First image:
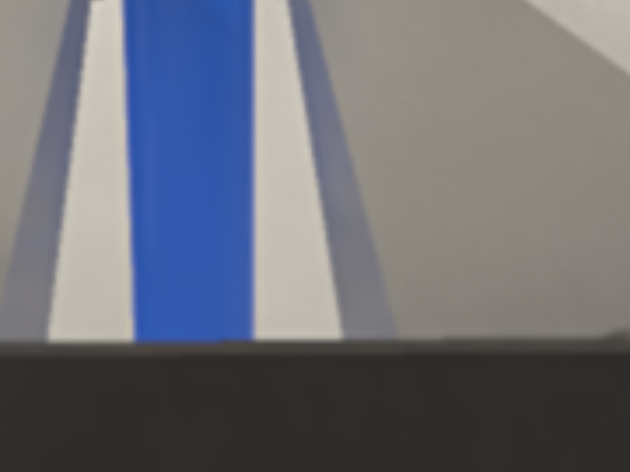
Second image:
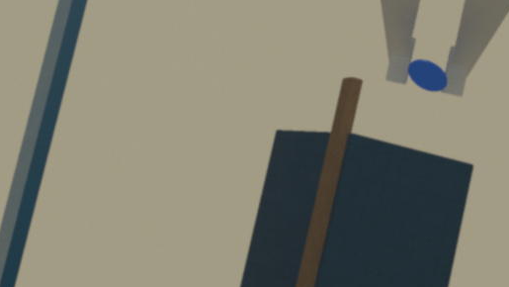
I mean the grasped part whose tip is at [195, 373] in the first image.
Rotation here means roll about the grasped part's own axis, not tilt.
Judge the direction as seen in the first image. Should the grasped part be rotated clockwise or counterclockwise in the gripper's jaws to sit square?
Clockwise

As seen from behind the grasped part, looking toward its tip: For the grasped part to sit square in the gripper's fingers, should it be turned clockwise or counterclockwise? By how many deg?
Clockwise, 19°

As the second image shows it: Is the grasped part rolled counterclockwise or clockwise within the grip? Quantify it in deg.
Clockwise, 19°
